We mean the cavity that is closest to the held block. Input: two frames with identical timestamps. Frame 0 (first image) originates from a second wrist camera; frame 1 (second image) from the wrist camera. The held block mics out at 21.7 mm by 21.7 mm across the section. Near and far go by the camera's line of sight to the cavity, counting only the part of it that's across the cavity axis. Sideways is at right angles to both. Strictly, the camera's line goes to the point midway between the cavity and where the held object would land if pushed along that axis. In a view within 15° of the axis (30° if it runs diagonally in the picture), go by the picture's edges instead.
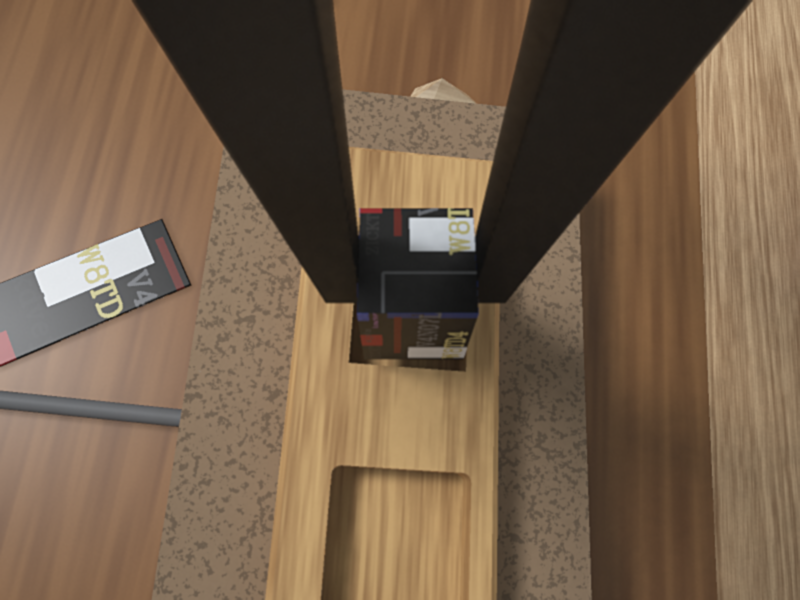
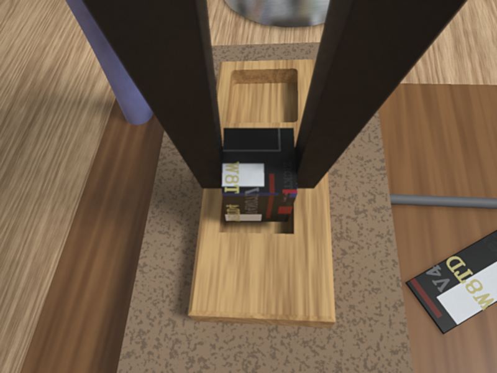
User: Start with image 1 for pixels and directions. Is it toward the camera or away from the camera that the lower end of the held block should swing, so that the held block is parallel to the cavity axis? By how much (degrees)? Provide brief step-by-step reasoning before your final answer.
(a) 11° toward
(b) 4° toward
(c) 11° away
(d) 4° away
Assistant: If it were straight, the held block would be seen about 17° from end-on
It's seen about 21° from end-on
Its top leans 21 - 17 = 4° away from the camera, so its lower end points toward the camera
Answer: d
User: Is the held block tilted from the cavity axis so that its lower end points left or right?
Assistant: right
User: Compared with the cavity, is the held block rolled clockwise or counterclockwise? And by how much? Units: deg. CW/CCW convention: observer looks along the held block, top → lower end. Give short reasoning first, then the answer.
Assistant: Across its lower end, its midline runs from (365, 313) to (461, 313)
Matched to the cavity, that would run from (365, 311) to (461, 315)
So it's rolled about 3° counterclockwise
Answer: counterclockwise, 3°
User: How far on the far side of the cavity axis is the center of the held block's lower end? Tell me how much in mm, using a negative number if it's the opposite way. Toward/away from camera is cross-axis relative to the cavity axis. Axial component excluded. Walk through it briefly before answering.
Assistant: Image 1: lower end at (413, 313), cavity at (410, 310)
Image 2: lower end at (256, 193), cavity at (257, 199)
Let g be the gap along the axis, d the offset away from image 1's camera, and s the offset to the right in image 1
s ≈ 0.8 mm
In image 1 it looks -0.4 mm out along the axis: 0.29 g + 0.96 d - 0.01 s = -0.4
In image 2 it looks 2.2 mm out along the axis: 0.45 g - 0.78 d + 0.44 s = 2.2
Solving: g = 2.2 mm, d = -1.1 mm
Answer: -1.1
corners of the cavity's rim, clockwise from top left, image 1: (357, 251), (468, 261), (466, 371), (348, 363)
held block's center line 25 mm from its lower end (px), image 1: (416, 265)
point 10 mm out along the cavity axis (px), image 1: (416, 298)
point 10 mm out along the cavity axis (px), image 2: (256, 186)
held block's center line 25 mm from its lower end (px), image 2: (258, 163)
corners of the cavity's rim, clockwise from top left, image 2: (225, 168), (294, 168), (294, 234), (219, 232)
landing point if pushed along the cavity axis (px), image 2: (257, 196)
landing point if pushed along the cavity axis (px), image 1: (412, 316)
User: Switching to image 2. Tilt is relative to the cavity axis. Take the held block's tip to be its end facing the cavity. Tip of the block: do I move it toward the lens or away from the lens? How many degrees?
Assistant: Toward the lens, 7°
